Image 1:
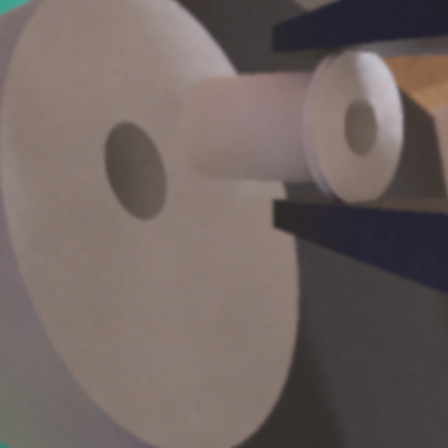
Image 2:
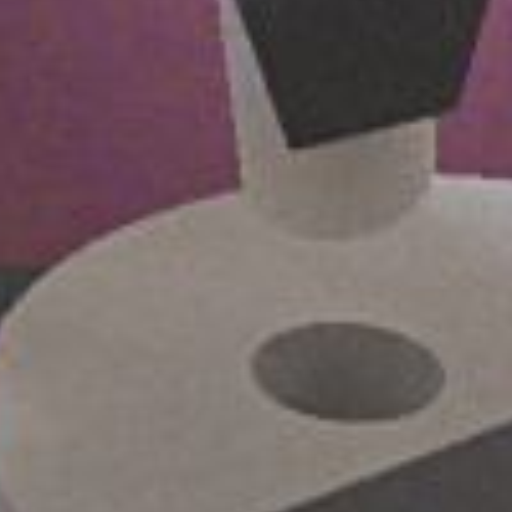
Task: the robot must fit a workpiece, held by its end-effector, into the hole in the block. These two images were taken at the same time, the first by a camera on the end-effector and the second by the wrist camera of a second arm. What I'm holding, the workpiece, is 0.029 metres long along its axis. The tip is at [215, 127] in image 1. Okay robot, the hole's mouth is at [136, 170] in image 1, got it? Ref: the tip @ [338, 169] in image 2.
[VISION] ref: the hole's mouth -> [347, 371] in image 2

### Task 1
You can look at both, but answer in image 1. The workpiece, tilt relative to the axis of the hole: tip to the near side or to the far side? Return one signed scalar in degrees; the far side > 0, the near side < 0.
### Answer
+16

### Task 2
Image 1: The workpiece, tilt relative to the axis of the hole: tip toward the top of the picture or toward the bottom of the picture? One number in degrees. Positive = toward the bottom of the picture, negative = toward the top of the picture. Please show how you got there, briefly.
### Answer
Tip at [215, 127]
20 mm back along its center line: [313, 127]
If it were straight, that would be at [324, 92]
The difference has a component of 29.7 px toward the bottom of the picture
At about 6.68 px/mm, that's 29.7 / 6.68 = 4.4 mm
Its tail end leans asin(4.4 / 20) = 13° that way, so its tip points toward the top of the picture
So: -13

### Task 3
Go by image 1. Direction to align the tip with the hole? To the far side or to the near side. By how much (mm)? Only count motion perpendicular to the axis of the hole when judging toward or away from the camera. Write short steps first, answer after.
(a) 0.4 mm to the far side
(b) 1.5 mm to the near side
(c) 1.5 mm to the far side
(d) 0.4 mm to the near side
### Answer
Image 1: tip at [215, 127], hole at [136, 170]
Image 2: tip at [338, 169], hole at [347, 371]
Let g be the gap along the axis, d the offset away from image 1's camera, and s the offset downward in image 1
s ≈ -2.7 mm
In image 1 it looks 14.2 mm out along the axis: 0.82 g + 0.57 d + 0.01 s = 14.2
In image 2 it looks -2.6 mm across the axis (right is positive): 0.89 d + 0.46 s = -2.6
Solving: g = 18.4 mm, d = -1.5 mm
So: c
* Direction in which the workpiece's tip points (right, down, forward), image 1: [-0.81, 0.00, 0.59]
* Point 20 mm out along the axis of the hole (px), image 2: [370, 162]
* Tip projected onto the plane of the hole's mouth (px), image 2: [320, 359]
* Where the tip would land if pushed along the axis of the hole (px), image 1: [127, 157]
